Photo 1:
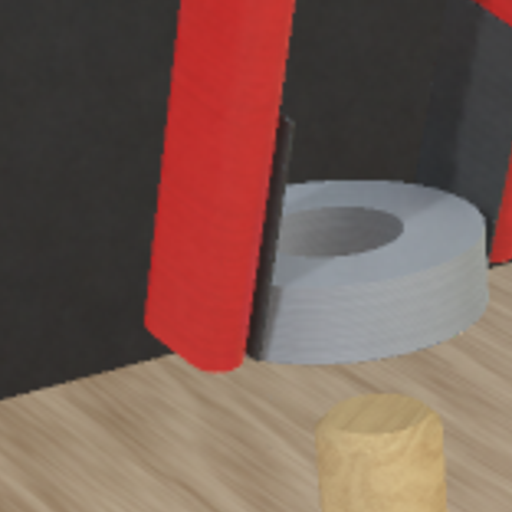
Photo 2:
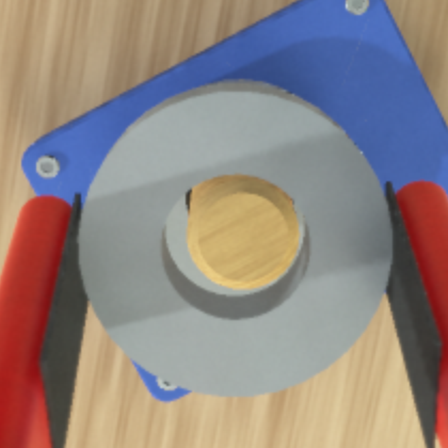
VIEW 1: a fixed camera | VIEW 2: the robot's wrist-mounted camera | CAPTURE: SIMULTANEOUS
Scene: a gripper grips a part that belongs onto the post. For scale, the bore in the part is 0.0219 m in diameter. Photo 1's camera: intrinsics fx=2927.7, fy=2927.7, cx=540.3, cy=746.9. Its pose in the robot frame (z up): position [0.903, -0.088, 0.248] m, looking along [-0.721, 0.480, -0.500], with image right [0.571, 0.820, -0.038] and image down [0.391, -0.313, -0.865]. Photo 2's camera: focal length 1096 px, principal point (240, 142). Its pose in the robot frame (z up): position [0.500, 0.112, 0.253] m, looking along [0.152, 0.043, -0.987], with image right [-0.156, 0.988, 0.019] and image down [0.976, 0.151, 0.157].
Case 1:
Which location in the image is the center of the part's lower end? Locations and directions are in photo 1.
(337, 307)
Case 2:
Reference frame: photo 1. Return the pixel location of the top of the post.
(377, 413)
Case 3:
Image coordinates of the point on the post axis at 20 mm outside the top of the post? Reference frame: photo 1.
(368, 290)
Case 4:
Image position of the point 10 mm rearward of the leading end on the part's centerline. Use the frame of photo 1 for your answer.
(332, 244)
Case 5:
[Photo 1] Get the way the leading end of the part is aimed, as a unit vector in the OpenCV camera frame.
[0.04, 0.87, 0.50]
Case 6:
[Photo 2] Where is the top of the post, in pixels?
(243, 237)
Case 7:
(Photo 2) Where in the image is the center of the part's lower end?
(234, 228)
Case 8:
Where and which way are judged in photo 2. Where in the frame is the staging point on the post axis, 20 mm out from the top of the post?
(246, 269)
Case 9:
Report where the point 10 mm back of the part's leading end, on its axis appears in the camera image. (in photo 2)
(235, 244)
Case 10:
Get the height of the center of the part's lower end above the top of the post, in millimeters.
16.5
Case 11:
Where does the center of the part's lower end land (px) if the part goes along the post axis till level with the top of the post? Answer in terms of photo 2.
(233, 205)
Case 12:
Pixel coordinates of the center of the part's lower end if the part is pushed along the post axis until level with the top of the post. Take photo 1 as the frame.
(345, 407)
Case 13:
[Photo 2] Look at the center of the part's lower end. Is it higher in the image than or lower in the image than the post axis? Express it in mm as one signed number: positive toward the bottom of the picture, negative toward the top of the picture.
-5.6
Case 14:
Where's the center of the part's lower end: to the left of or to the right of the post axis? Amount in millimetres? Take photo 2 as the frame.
1.7 mm left
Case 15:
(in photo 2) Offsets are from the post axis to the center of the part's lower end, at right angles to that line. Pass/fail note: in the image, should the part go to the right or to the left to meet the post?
To the right
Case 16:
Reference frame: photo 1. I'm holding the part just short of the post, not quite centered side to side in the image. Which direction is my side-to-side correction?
Rightward.
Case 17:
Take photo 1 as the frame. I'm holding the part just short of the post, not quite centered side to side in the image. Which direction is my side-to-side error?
Leftward.
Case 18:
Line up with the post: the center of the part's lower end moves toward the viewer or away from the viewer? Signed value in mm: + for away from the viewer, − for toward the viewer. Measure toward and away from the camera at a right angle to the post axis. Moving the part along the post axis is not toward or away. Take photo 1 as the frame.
-3.3
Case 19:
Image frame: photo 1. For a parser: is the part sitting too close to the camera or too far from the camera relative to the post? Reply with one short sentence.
It is too far from the camera.
